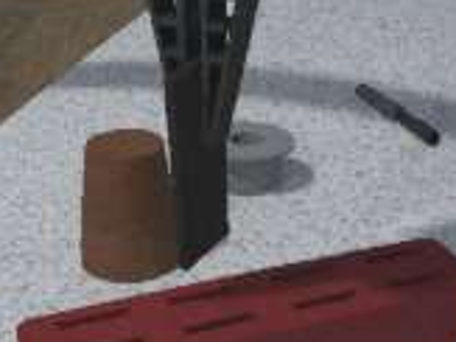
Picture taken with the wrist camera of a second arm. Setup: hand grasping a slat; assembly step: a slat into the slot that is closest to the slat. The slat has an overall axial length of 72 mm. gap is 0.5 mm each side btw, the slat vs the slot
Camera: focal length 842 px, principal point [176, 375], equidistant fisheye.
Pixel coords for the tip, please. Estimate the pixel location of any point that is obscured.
[204, 250]
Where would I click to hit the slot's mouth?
[201, 295]
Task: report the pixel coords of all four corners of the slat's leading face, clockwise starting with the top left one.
[178, 269], [220, 230], [229, 233], [187, 272]
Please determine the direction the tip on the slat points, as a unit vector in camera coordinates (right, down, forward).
[0.07, 0.66, 0.75]
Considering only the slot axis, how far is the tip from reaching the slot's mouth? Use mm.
17 mm
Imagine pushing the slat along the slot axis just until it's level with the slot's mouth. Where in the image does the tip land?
[204, 292]
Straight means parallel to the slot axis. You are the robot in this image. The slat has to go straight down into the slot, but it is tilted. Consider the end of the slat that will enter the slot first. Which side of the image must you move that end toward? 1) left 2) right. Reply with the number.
1
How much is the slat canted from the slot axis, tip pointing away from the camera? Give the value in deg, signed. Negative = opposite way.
10.1
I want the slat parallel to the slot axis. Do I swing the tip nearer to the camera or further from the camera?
nearer
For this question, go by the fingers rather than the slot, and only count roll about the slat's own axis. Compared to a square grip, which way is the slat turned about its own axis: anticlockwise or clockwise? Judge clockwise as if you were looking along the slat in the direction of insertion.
clockwise
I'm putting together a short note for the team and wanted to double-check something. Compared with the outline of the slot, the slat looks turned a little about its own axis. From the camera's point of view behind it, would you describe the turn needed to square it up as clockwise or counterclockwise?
Clockwise
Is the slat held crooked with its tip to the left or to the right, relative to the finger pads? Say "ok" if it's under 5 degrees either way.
ok
